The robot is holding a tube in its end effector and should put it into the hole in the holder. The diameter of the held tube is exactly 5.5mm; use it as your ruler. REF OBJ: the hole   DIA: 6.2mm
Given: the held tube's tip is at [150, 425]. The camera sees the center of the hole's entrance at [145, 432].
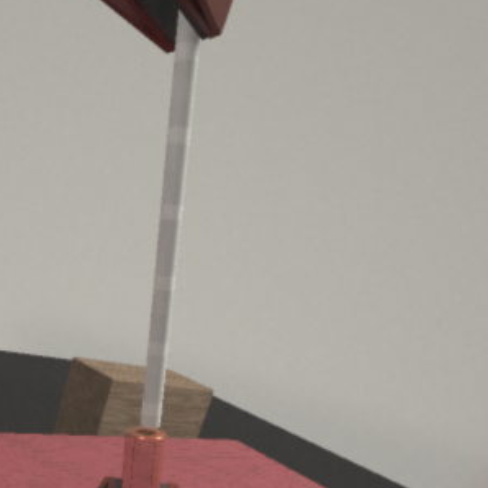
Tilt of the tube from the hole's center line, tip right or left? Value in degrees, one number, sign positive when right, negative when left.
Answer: 0
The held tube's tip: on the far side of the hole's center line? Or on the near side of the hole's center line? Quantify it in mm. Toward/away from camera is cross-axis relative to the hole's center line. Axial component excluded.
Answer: 1 mm to the far side
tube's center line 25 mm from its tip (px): [158, 339]
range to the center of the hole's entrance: 15.6 cm
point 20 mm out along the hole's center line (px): [152, 363]
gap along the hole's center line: 2 mm
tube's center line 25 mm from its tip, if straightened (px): [158, 338]
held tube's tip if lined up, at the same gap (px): [146, 426]
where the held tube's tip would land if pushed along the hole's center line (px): [149, 431]
